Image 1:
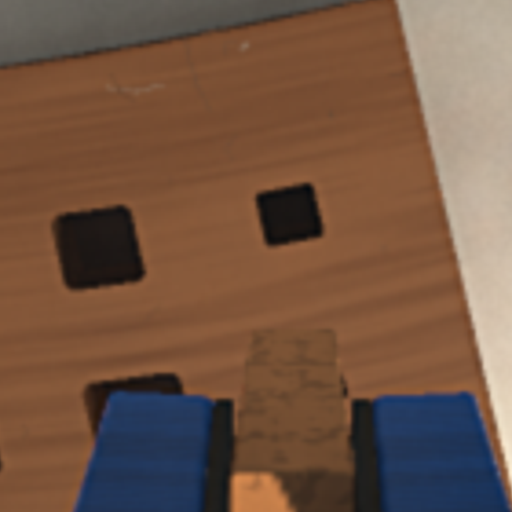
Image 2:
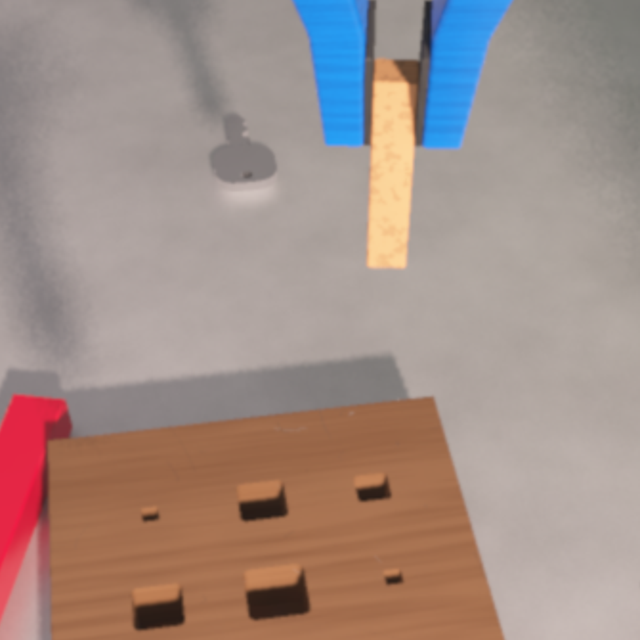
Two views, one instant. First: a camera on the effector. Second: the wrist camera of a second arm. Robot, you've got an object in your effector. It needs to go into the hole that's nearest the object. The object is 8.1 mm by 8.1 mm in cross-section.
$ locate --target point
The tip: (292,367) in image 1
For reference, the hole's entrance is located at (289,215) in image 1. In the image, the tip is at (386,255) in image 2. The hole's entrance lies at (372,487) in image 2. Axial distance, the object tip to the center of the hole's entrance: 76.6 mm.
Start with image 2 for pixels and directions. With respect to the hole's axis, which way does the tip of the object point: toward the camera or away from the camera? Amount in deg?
toward, 0.8 degrees
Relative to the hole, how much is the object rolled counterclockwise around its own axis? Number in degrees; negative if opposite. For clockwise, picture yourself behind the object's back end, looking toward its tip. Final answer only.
-12.3
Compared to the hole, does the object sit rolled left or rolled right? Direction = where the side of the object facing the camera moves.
left
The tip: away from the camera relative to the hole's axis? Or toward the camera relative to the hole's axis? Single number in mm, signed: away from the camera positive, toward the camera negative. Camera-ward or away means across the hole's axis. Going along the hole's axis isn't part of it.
-2.0
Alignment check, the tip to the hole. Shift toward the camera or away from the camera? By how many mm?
away, 2.0 mm
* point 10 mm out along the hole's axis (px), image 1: (289,226)
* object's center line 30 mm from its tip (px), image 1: (292,474)
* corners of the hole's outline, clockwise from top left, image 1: (253,193), (312,181), (325,236), (266,248)
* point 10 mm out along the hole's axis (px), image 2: (373,462)
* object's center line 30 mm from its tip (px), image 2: (393,121)
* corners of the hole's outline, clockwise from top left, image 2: (352,476), (386,472), (392,498), (358,502)
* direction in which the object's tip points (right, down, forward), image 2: [0.02, 0.58, 0.82]
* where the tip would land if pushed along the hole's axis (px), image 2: (373,493)
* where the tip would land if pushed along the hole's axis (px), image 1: (291,227)
